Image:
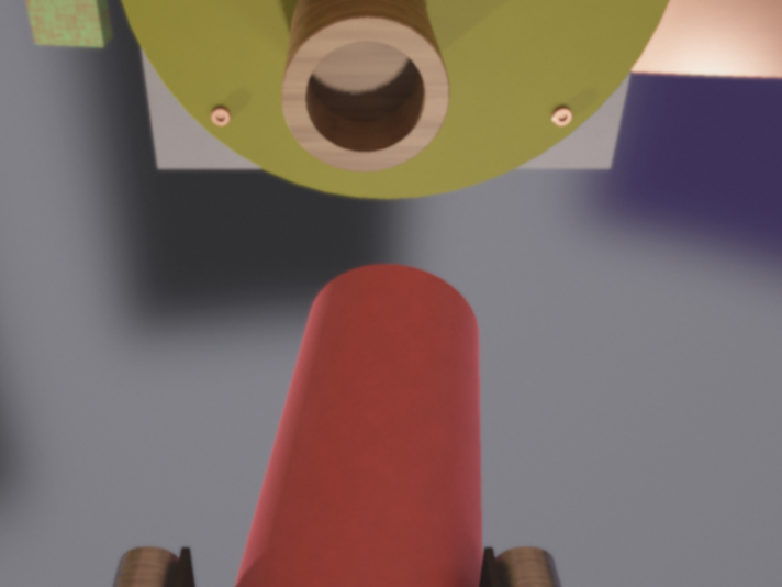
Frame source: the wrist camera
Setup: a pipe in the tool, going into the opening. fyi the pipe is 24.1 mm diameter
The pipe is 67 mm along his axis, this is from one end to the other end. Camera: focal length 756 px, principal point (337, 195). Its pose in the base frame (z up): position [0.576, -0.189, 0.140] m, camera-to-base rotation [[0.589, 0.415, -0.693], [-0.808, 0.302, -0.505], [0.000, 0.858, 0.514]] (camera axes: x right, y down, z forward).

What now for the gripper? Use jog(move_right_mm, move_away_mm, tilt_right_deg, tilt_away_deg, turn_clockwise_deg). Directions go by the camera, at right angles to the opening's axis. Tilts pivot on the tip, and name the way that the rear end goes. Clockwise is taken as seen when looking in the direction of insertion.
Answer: jog(-1.2, 1.7, 8, 0, 0)
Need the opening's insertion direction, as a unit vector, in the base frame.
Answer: [-0.81, -0.59, 0.00]
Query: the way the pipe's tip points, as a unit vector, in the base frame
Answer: [-0.71, -0.70, -0.01]
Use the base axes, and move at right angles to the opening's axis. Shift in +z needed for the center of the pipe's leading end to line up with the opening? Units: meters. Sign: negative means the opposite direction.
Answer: 0.002
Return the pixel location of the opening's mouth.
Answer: (365, 98)
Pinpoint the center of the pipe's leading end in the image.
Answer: (392, 333)
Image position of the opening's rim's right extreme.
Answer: (425, 93)
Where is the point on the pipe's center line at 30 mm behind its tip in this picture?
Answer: (368, 518)
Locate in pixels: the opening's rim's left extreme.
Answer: (305, 104)
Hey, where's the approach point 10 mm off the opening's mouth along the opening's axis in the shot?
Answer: (366, 116)
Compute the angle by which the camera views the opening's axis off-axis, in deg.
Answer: 24 degrees
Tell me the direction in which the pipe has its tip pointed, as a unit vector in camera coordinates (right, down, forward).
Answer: [0.15, -0.51, 0.85]
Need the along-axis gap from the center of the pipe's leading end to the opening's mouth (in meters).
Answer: 0.086 m
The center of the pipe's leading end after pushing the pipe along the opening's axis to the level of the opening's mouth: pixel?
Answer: (370, 92)
